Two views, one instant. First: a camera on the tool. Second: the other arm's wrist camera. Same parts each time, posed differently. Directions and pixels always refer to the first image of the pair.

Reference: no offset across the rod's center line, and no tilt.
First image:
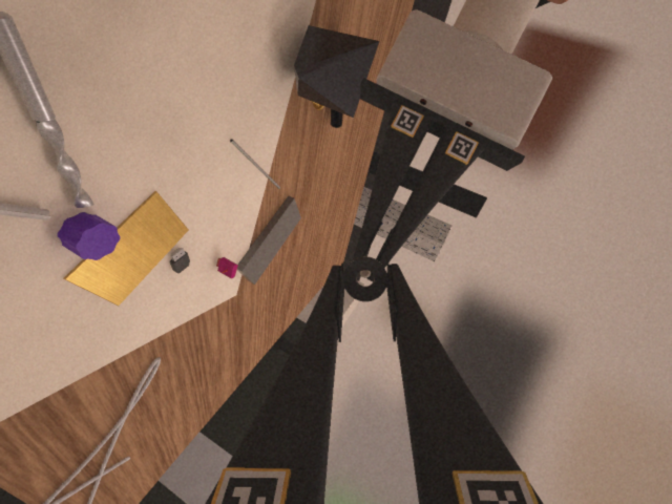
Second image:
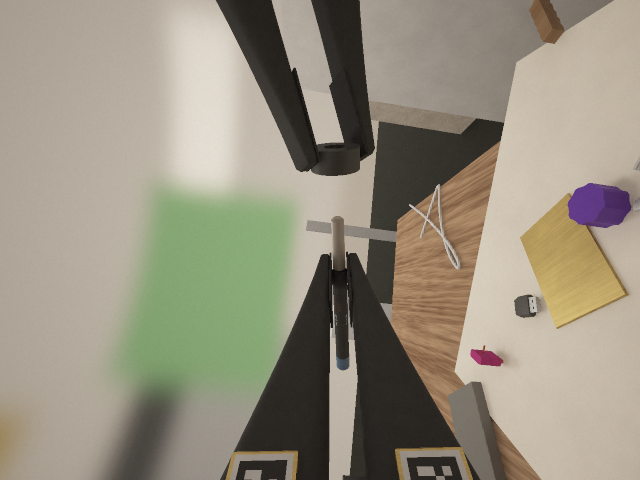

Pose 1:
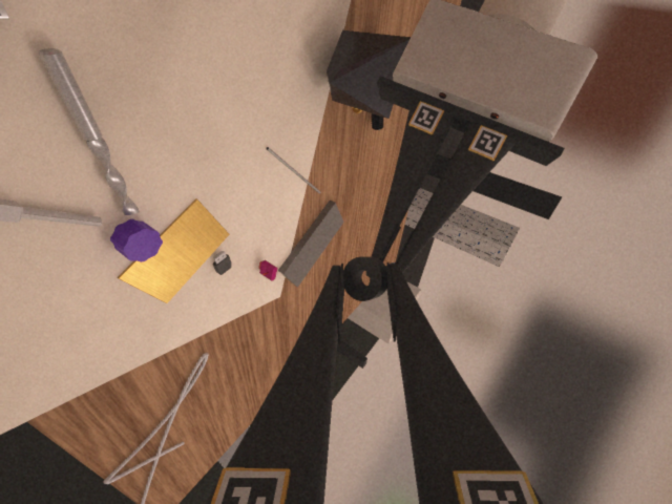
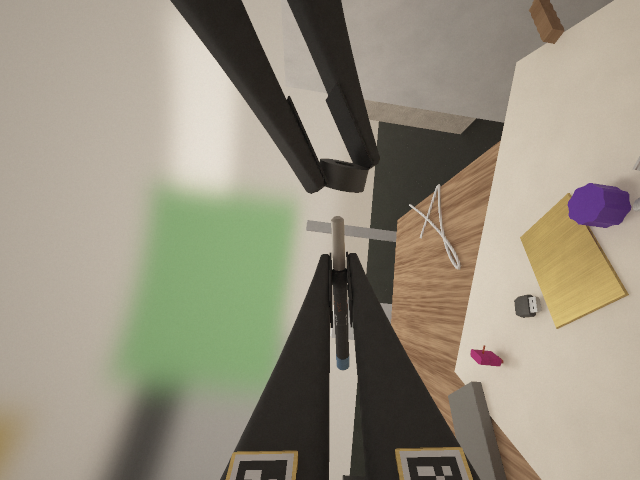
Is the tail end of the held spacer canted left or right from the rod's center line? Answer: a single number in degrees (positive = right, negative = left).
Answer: -15
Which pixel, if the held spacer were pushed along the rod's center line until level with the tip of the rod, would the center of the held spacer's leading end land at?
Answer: (374, 274)

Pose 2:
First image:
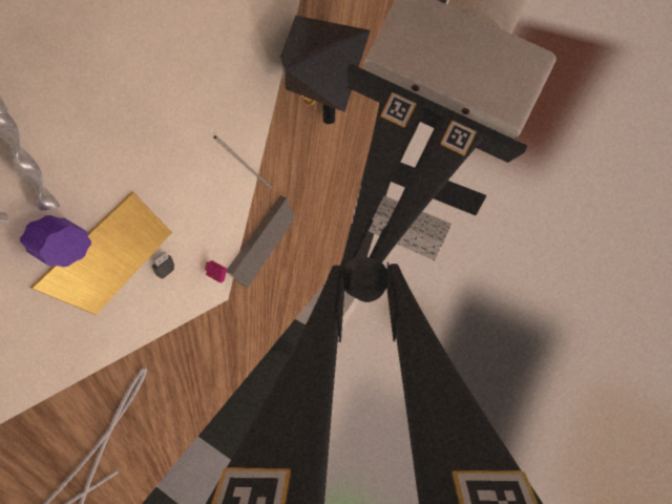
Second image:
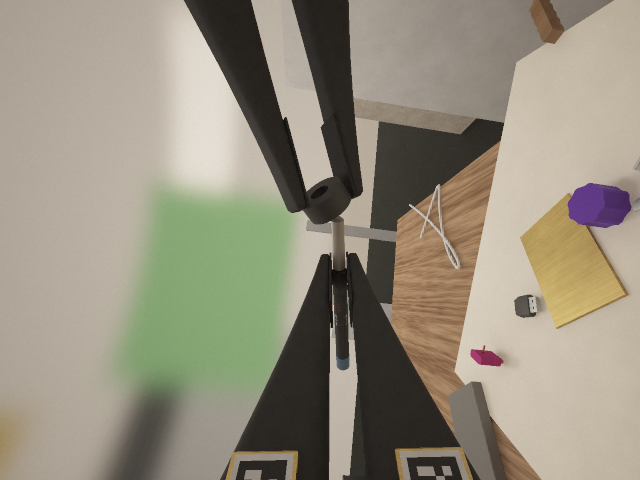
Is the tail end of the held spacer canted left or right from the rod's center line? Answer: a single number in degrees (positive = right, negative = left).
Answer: 30
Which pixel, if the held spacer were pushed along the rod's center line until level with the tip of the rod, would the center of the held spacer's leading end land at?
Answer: (360, 275)

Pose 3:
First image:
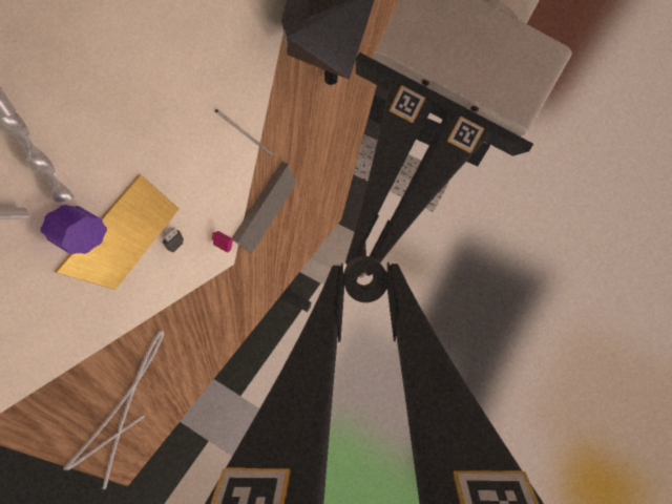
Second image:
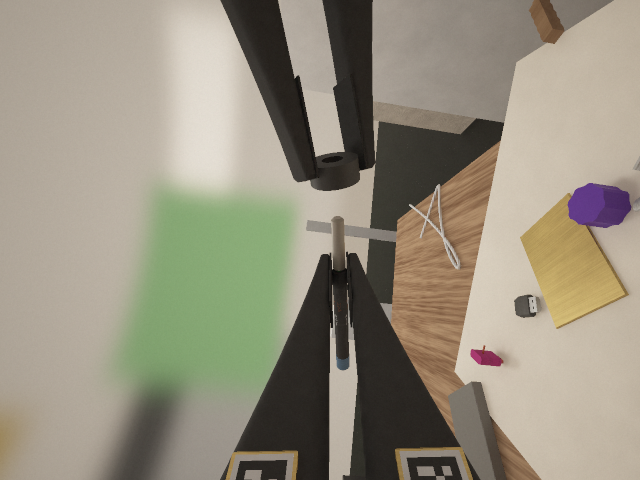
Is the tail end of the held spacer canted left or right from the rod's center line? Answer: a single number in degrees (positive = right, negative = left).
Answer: 7
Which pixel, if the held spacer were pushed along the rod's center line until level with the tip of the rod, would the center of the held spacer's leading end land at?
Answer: (364, 267)
